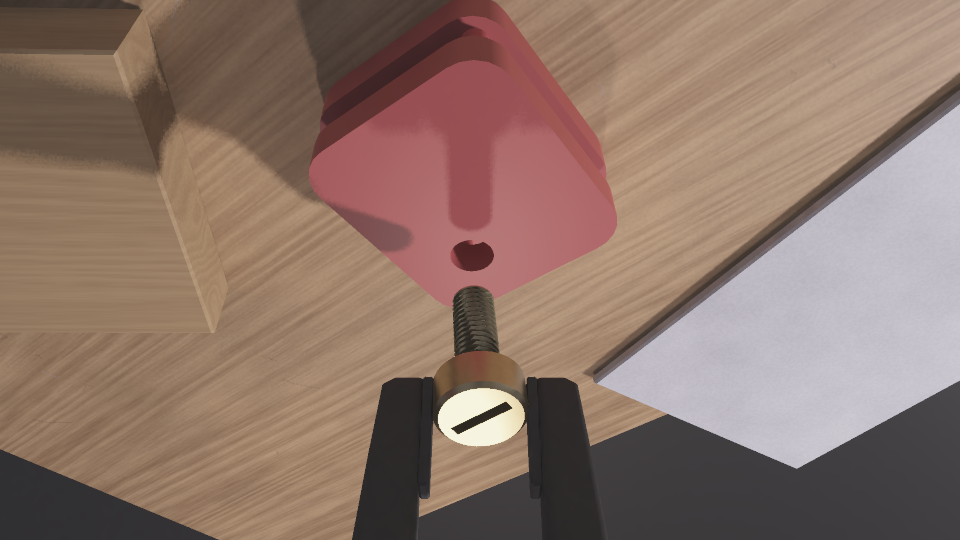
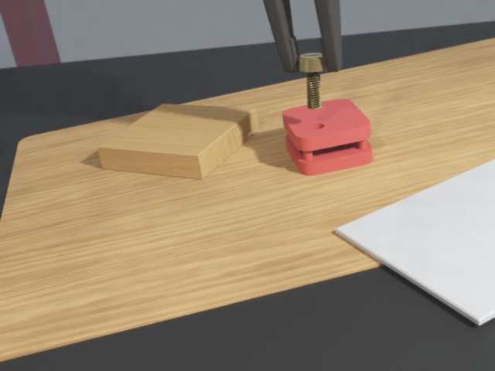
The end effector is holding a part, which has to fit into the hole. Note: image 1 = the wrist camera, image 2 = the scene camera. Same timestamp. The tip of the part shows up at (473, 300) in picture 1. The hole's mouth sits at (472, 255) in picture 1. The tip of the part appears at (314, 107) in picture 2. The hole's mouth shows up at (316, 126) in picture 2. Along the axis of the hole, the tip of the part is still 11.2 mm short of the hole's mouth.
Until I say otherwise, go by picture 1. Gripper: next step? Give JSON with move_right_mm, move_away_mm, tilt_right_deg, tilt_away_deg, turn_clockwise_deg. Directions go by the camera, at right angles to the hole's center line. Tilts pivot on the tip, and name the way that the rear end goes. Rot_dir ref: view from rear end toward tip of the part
{"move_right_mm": -0.1, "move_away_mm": -0.7, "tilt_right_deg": -2, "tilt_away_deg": 7, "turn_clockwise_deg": 0}
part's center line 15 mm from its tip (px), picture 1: (477, 357)
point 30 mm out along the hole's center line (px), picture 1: (474, 379)
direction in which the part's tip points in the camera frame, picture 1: [-0.05, -0.62, 0.79]
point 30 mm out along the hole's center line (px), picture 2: (311, 74)
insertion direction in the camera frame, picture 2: [0.14, 0.89, 0.44]
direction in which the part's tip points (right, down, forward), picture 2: [0.06, 0.93, 0.36]
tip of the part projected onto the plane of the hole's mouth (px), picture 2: (316, 127)
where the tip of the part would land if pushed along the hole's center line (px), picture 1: (472, 258)
